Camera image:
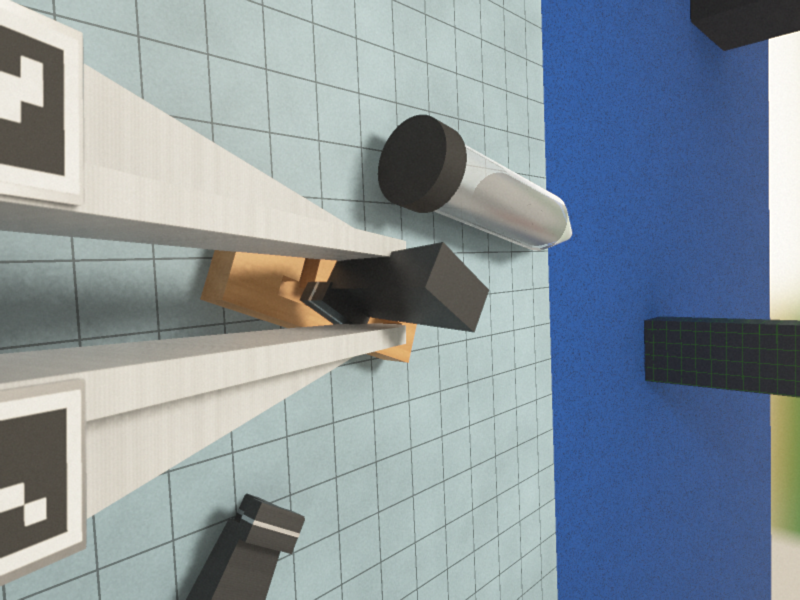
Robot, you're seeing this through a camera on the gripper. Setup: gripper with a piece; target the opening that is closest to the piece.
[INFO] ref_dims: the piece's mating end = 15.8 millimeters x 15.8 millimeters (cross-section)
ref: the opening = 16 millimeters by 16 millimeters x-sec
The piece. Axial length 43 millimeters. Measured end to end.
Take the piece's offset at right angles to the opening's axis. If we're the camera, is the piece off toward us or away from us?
toward us

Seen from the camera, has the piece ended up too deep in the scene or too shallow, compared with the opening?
Too shallow

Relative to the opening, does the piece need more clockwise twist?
No.

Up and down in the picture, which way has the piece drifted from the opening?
Down
